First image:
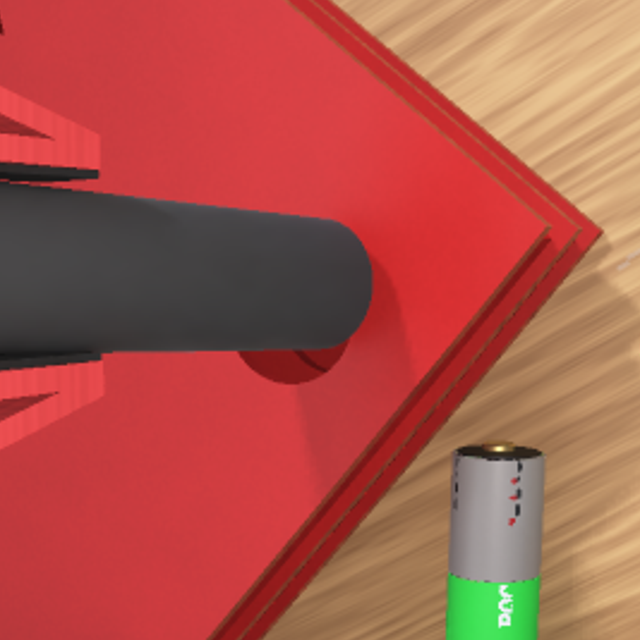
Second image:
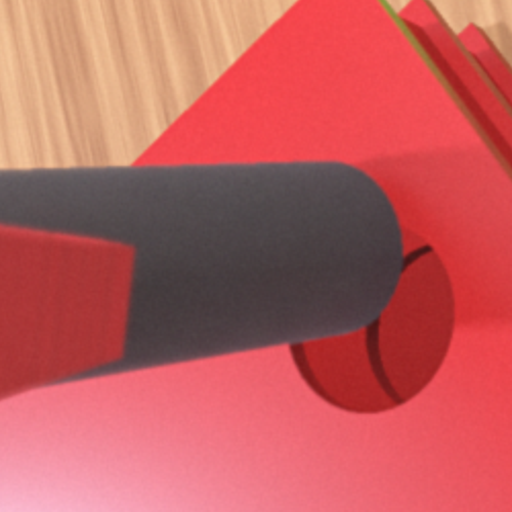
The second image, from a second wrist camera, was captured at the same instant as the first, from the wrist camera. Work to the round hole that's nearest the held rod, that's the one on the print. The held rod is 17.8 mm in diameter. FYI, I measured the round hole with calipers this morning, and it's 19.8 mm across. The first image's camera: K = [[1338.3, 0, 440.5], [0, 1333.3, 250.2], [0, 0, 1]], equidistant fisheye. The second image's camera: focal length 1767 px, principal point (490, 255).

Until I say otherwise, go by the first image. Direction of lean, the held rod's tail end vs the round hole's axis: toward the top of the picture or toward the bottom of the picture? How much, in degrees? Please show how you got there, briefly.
Tip at (318, 283)
50 mm back along its center line: (40, 269)
If it were straight, that would be at (109, 291)
The difference has a component of 26.2 px toward the top of the picture
At about 9.63 px/mm, that's 26.2 / 9.63 = 2.7 mm
Its tail end leans asin(2.7 / 50) = 3° that way, so its tip points toward the bottom of the picture
Answer: Up, 3 degrees
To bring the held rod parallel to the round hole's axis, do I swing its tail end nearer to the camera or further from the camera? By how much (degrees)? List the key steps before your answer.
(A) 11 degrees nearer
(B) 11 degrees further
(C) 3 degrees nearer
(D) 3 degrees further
Tip at (318, 283)
50 mm back along its center line: (40, 269)
If it were straight, that would be at (109, 291)
The difference has a component of 73.3 px further from the camera
At about 7.75 px/mm, that's 73.3 / 7.75 = 9.5 mm
Its tail end leans asin(9.5 / 50) = 11° that way, so its tip points nearer to the camera
Answer: A
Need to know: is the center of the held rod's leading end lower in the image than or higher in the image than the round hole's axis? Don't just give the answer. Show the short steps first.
Tip at (318, 283), round hole at (288, 313)
Gap along the axis ≈ 3.1 mm
Pushed straight in, it lands at (328, 283)
Its miss has a component of 27.9 px toward the top of the picture
Scale that way ≈ 7.23 px/mm
Offset = 27.9 / 7.23 = 3.9 mm
Answer: Higher
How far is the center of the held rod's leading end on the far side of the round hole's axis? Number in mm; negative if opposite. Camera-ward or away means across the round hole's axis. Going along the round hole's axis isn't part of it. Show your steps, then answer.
The first image: tip at (318, 283), round hole at (288, 313)
The second image: tip at (329, 247), round hole at (368, 316)
Let g be the gap along the axis, d the offset away from the first image's camera, and s the offset downward in the first image
s ≈ -3.9 mm
In the first image it looks -4.4 mm out along the axis: 0.45 g + 0.89 d + 0.02 s = -4.4
In the second image it looks 5.1 mm out along the axis: 0.5 g - 0.04 d - 0.86 s = 5.1
Solving: g = 3.0 mm, d = -6.4 mm
Answer: -6.4
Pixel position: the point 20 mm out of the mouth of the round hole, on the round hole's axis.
(217, 319)
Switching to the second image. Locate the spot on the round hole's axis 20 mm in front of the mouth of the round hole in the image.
(260, 296)
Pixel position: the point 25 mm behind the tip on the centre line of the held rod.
(167, 264)
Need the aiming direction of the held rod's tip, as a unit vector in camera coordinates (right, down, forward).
[0.50, -0.06, 0.86]
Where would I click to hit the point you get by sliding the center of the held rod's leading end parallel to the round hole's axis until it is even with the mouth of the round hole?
(345, 251)
